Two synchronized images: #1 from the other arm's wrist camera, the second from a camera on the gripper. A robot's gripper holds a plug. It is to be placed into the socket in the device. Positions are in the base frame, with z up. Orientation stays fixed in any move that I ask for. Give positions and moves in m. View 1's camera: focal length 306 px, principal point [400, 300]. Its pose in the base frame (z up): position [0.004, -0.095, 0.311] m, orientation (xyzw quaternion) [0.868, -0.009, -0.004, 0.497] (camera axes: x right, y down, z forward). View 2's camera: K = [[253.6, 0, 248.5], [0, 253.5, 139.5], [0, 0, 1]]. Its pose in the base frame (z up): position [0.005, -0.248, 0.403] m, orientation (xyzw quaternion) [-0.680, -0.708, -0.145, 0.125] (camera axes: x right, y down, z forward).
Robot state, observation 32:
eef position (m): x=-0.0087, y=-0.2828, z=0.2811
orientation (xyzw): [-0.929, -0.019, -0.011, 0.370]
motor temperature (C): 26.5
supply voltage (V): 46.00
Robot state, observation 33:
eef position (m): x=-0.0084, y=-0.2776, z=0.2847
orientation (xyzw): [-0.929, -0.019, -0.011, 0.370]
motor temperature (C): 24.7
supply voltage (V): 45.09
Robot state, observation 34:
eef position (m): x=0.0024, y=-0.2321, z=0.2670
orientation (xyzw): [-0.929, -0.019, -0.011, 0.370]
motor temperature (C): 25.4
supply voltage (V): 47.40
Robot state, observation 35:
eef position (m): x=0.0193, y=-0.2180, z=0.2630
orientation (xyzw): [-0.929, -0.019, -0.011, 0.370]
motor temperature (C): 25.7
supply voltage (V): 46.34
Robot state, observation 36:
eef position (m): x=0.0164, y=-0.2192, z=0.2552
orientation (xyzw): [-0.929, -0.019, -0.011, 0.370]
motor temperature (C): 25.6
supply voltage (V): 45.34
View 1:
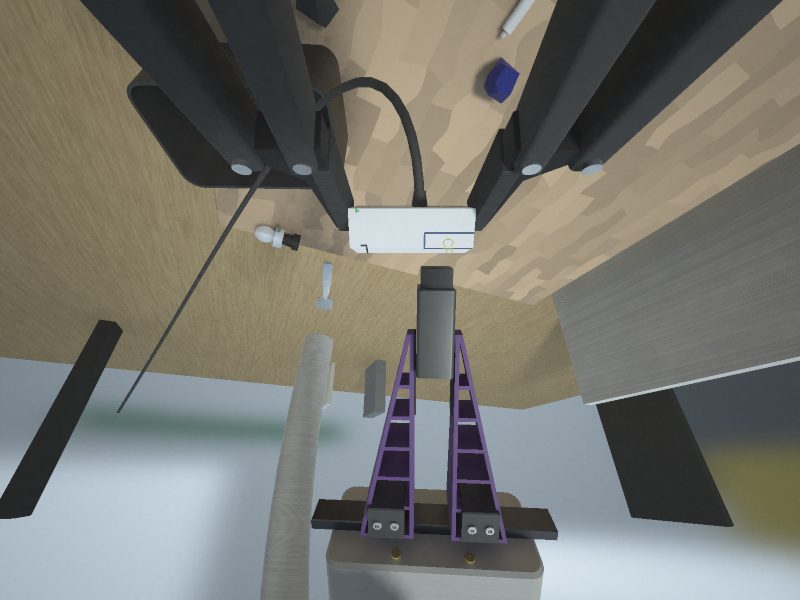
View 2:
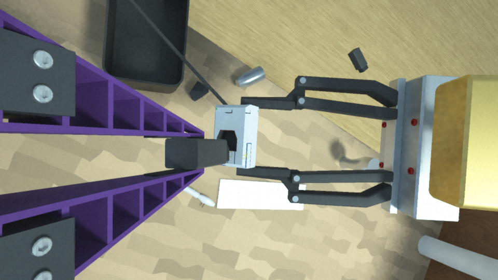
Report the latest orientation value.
[-0.929, -0.019, -0.011, 0.370]
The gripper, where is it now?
x=0.0164, y=-0.2192, z=0.2552
